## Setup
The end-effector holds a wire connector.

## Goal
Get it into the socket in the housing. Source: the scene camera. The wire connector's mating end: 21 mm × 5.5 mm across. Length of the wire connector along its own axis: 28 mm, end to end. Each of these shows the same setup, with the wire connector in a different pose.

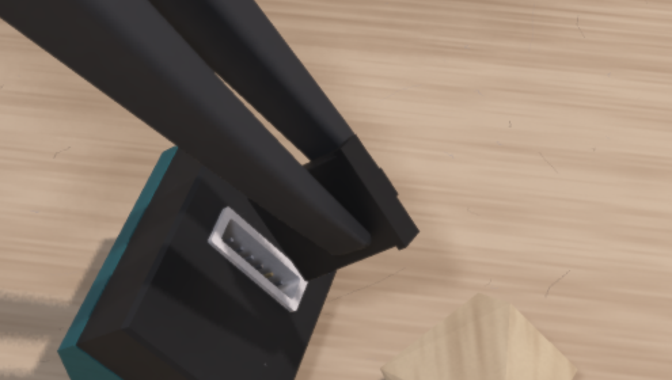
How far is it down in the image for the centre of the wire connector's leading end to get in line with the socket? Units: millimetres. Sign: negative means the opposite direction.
3.4
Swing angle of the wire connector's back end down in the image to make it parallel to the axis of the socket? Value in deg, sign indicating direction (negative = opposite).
2.1
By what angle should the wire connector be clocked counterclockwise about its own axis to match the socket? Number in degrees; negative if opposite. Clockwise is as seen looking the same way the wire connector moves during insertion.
18.8
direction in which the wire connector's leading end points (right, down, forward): [-0.75, 0.25, 0.61]

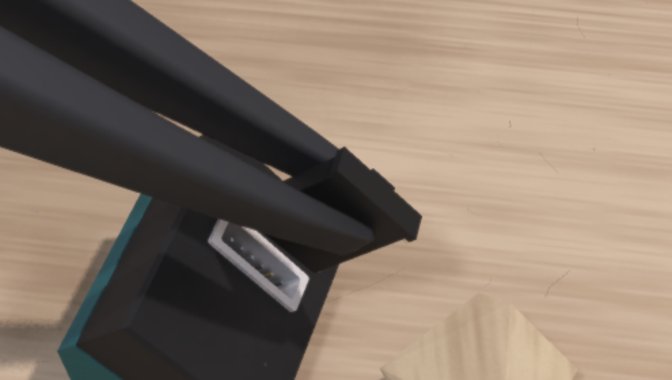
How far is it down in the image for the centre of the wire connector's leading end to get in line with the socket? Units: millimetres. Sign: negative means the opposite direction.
3.2
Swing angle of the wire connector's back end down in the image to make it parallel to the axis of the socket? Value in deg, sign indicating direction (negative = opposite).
1.5
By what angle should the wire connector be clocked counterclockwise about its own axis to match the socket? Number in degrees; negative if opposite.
-3.3
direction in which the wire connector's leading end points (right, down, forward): [-0.76, 0.25, 0.60]

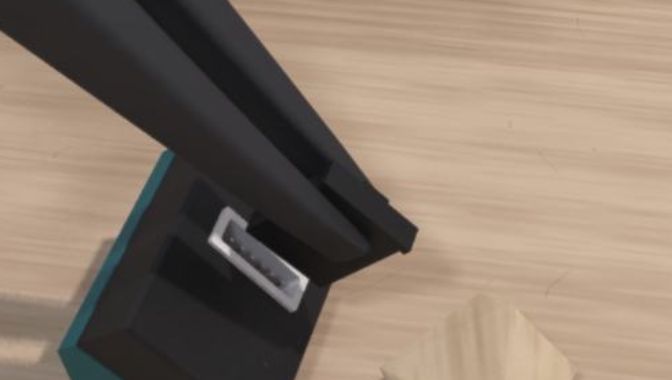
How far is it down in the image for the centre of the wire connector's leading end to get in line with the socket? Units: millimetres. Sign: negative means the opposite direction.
-0.1
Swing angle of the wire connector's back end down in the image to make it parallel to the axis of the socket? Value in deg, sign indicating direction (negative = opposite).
4.9
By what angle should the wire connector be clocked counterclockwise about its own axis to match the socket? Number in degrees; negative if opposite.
0.1
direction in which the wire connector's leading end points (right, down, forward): [-0.68, 0.27, 0.68]

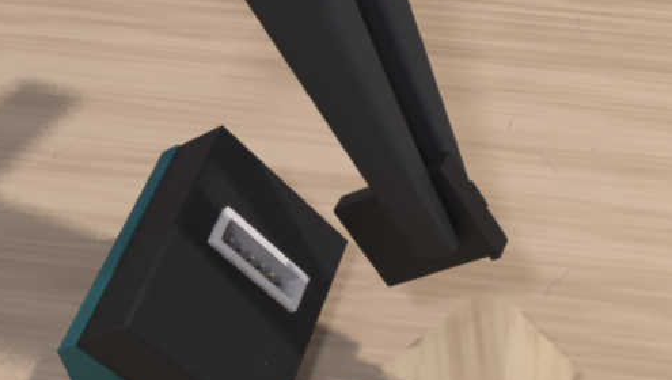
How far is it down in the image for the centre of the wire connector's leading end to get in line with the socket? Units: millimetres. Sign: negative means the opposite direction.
-3.9
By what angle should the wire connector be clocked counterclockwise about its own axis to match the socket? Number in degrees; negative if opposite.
11.3
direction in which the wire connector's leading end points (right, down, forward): [-0.80, 0.23, 0.55]

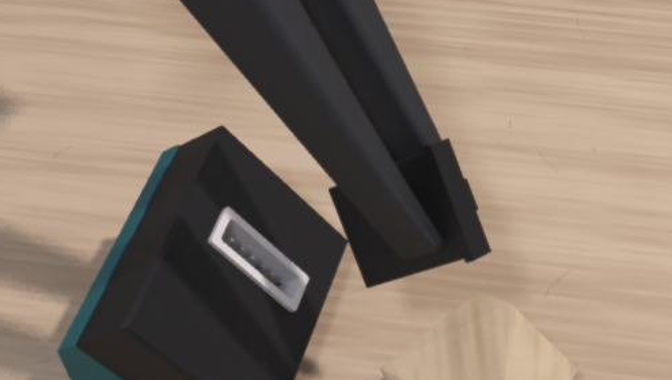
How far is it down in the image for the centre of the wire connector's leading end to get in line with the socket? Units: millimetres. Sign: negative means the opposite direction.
-1.9
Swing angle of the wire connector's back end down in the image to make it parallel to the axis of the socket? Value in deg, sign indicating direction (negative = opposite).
-0.6
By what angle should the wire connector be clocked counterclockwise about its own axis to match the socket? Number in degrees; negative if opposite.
35.0
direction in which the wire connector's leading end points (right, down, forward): [-0.75, 0.20, 0.63]

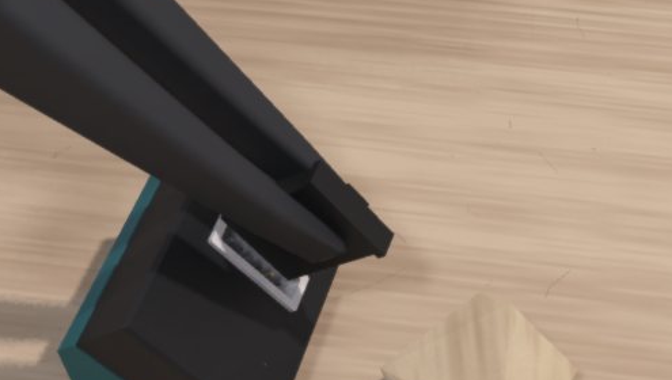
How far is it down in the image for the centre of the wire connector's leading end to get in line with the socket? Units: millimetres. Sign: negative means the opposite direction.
3.8
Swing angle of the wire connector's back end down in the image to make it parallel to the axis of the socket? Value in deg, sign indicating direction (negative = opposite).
-1.4
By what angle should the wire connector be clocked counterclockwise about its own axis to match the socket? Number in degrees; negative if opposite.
1.3
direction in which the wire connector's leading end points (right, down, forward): [-0.76, 0.19, 0.62]

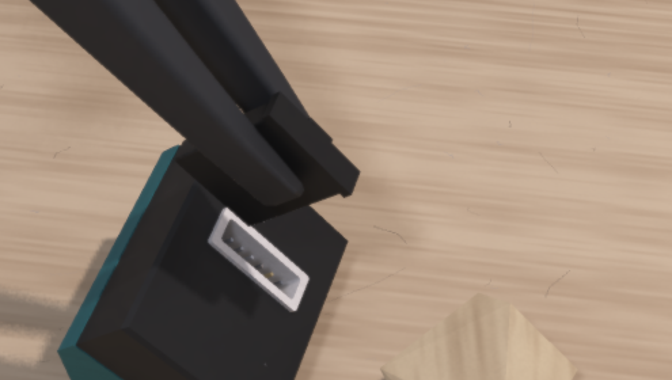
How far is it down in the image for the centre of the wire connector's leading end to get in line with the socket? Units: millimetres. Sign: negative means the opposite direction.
17.4
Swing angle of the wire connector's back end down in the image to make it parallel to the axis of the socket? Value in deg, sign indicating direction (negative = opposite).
-1.2
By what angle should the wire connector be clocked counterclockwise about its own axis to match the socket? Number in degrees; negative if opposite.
-0.6
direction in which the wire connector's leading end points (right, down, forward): [-0.77, 0.20, 0.60]

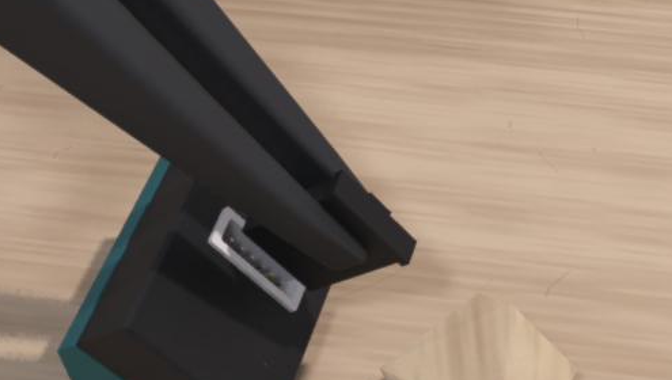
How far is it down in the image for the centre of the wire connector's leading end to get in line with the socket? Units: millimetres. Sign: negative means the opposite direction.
0.0
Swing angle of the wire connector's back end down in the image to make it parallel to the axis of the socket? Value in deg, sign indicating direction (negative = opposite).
0.0
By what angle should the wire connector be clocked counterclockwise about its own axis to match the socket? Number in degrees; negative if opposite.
0.0
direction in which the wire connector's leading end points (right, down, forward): [-0.75, 0.21, 0.62]
